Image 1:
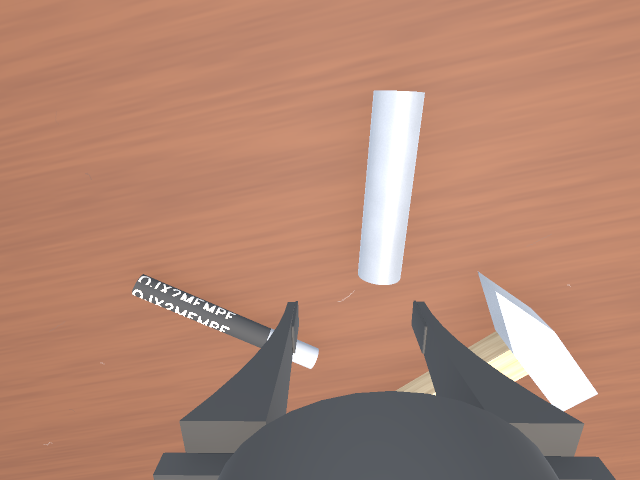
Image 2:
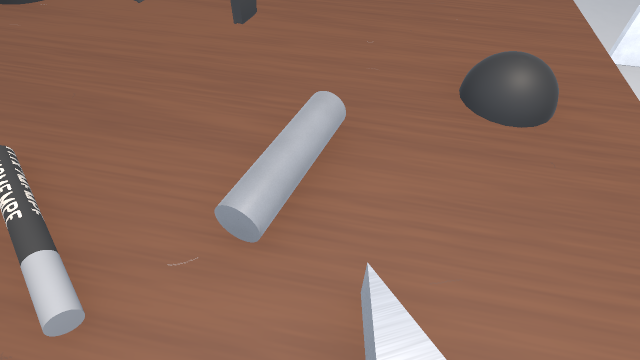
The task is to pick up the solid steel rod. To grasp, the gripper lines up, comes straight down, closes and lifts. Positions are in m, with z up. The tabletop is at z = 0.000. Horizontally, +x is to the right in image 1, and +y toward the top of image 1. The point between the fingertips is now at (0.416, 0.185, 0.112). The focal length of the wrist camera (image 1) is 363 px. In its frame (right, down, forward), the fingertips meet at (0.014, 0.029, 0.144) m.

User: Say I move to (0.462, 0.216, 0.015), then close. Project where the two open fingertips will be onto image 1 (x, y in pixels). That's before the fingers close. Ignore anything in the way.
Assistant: (384, 186) and (458, 185)

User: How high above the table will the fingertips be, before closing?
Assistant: 0.015 m

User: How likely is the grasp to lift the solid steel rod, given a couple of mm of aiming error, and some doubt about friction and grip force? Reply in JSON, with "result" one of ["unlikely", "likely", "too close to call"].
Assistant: {"result": "unlikely"}

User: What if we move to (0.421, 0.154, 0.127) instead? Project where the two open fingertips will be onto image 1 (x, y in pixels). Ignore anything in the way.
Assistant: (309, 404) and (426, 405)

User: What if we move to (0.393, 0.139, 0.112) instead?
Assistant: (249, 401) and (351, 401)

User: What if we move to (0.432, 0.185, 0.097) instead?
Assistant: (338, 295) and (442, 295)

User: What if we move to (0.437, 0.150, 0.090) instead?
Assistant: (346, 352) and (440, 352)

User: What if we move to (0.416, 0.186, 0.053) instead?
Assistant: (306, 253) and (389, 252)

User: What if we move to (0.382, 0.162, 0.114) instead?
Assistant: (218, 361) and (326, 362)

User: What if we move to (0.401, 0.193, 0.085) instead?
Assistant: (269, 265) and (367, 265)

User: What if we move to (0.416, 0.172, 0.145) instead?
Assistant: (291, 402) and (430, 402)
